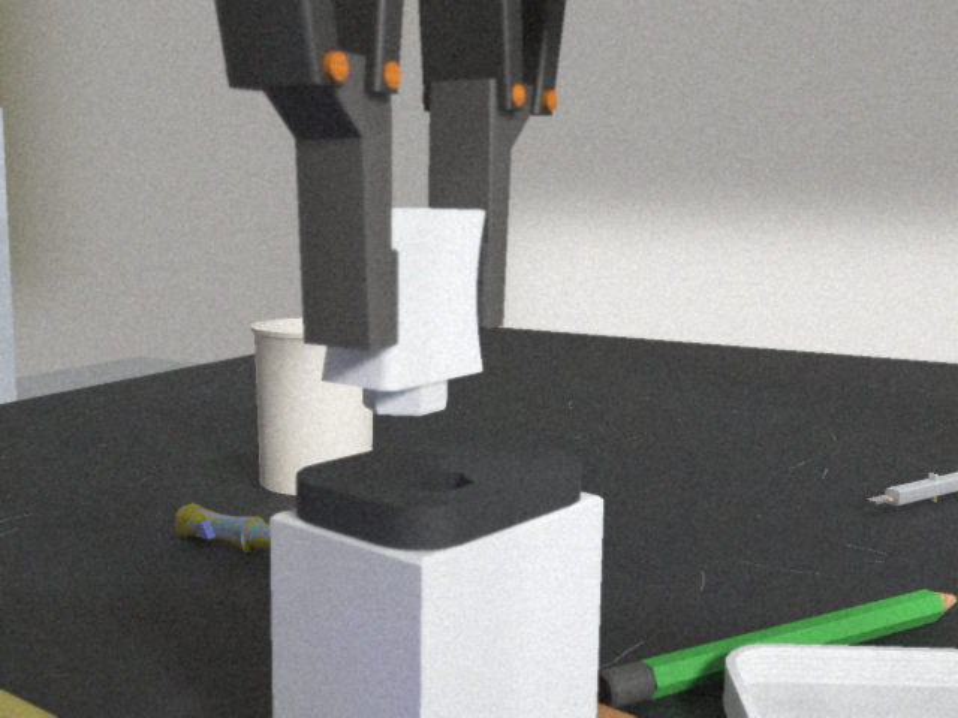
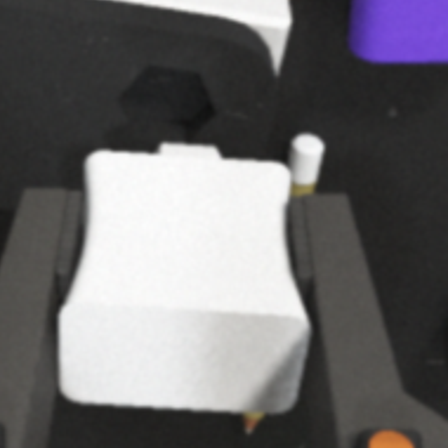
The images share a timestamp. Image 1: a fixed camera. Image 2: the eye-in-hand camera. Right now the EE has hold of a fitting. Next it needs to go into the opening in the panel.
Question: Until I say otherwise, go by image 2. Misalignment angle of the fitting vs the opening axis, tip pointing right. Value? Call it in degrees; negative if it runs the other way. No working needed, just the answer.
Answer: 0
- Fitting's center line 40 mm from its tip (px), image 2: [181, 357]
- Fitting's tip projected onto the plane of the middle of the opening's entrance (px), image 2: [185, 130]
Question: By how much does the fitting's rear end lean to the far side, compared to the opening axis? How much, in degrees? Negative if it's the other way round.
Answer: 0
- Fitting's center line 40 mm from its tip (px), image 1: [405, 213]
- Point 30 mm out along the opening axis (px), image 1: [433, 338]
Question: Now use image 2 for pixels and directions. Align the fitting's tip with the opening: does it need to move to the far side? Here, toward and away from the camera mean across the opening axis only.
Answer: No
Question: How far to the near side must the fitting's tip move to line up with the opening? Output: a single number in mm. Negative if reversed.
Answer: 4.9
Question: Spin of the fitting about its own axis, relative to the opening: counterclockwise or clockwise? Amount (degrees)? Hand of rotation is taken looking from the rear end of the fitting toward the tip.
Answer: Counterclockwise, 5°
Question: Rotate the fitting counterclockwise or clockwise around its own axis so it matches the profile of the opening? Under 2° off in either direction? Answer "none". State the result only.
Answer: Clockwise
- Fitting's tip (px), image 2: [185, 181]
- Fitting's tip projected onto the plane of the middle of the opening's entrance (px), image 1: [403, 480]
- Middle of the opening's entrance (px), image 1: [432, 480]
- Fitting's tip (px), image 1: [404, 407]
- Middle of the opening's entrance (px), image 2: [167, 106]
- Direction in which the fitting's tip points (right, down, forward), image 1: [-0.02, 0.99, 0.15]
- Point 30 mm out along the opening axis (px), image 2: [161, 210]
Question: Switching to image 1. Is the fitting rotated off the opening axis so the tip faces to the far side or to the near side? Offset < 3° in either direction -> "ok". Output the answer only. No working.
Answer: ok
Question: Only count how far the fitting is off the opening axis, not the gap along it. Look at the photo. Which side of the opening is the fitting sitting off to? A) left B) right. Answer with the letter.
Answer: A
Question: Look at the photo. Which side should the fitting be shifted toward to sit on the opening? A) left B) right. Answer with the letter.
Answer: B
